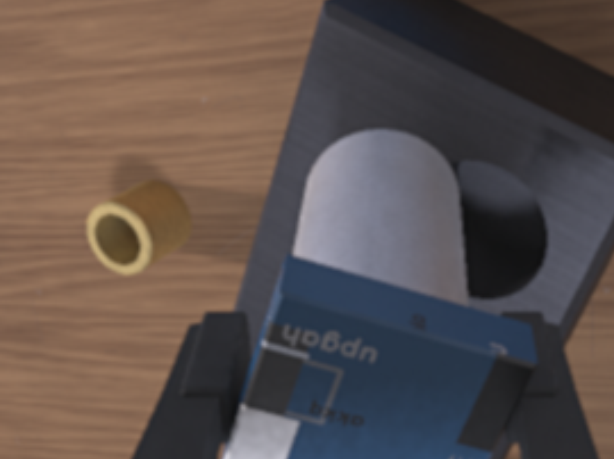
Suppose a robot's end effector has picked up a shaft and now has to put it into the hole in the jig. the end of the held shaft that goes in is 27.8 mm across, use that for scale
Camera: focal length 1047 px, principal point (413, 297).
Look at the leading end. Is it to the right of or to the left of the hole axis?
left
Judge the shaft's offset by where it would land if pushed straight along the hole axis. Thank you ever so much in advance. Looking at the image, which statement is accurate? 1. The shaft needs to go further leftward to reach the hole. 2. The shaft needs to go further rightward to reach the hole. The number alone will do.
2
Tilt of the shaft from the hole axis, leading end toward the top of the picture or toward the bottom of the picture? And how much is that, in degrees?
up, 5.9 degrees
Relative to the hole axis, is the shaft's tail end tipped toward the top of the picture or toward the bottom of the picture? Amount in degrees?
down, 5.9 degrees
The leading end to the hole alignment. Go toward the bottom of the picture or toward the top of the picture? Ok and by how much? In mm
down, 9 mm
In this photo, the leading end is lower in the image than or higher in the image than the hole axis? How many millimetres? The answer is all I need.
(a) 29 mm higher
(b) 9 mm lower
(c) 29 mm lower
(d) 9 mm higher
d
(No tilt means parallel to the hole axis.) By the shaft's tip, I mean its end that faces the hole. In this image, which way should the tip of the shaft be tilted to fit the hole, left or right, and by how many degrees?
Right, 23.0 degrees
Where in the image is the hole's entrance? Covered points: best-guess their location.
(476, 232)
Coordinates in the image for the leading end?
(382, 196)
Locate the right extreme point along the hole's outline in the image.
(548, 243)
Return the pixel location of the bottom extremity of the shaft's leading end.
(383, 252)
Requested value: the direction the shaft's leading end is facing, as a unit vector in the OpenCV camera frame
[0.00, -0.53, 0.85]
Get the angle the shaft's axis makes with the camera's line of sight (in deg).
26.7 degrees
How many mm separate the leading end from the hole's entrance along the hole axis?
12 mm
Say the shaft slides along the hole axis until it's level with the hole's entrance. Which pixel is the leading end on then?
(408, 175)
